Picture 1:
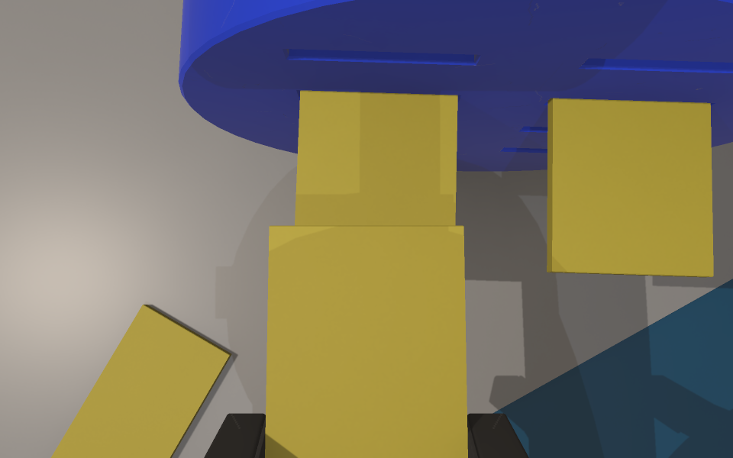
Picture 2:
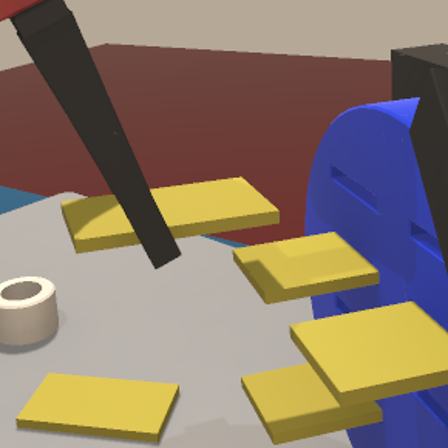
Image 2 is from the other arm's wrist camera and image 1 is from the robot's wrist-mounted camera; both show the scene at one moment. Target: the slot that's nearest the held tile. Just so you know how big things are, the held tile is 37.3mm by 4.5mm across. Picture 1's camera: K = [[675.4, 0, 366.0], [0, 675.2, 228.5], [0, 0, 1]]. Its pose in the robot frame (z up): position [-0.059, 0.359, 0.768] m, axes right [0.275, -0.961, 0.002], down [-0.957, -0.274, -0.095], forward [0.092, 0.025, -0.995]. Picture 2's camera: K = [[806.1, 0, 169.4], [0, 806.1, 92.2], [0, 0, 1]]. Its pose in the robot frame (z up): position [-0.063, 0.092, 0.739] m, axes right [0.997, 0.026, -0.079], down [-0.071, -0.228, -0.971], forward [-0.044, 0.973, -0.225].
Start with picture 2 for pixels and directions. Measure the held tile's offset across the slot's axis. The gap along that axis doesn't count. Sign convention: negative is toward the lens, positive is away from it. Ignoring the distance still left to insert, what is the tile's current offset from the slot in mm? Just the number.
1.7
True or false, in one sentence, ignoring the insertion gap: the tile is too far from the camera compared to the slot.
True, it is too far from the camera.
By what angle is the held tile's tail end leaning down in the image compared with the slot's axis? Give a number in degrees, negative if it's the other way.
-1
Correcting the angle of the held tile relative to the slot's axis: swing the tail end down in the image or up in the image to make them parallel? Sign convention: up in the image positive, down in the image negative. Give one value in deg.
-1
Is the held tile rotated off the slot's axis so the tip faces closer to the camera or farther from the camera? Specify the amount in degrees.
Farther, 2°
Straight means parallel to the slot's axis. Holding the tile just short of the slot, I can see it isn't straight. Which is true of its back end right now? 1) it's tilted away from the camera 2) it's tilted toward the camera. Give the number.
2
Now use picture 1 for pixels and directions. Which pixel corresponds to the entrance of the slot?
(381, 57)
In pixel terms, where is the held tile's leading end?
(366, 226)
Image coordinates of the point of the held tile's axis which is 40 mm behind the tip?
(366, 438)
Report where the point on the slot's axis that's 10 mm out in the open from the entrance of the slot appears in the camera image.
(380, 106)
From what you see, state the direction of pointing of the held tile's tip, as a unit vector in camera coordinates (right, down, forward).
[0.00, -0.99, 0.12]
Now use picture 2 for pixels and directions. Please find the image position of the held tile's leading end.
(259, 198)
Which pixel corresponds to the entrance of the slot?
(352, 186)
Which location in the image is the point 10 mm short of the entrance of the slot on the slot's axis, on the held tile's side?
(326, 190)
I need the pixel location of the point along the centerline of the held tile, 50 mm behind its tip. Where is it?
(121, 218)
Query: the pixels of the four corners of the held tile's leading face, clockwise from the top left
(242, 176), (279, 210), (280, 223), (242, 188)
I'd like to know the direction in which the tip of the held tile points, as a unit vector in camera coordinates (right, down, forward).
[0.97, -0.10, 0.23]
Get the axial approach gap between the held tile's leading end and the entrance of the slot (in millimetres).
34.2 mm
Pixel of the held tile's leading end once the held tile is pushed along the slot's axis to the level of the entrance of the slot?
(349, 184)
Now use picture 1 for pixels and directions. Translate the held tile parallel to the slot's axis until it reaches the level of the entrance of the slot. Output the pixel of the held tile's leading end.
(371, 56)
